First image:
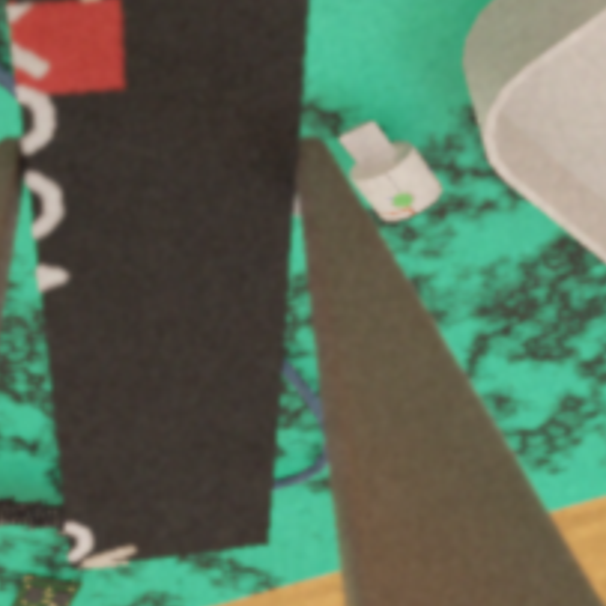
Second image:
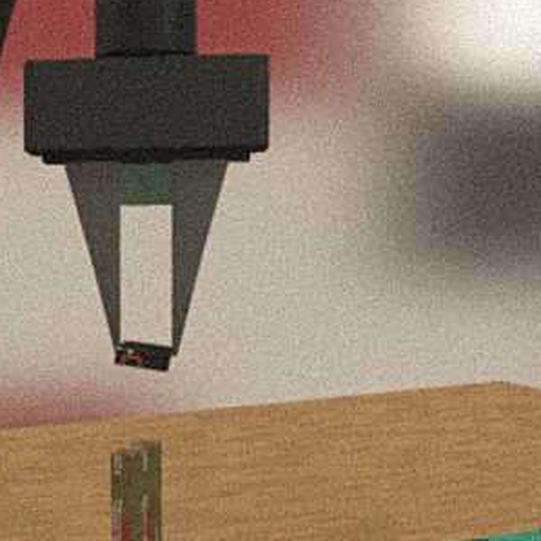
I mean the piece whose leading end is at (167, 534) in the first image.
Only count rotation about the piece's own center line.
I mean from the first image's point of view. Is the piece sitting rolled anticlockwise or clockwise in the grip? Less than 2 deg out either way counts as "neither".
Anticlockwise
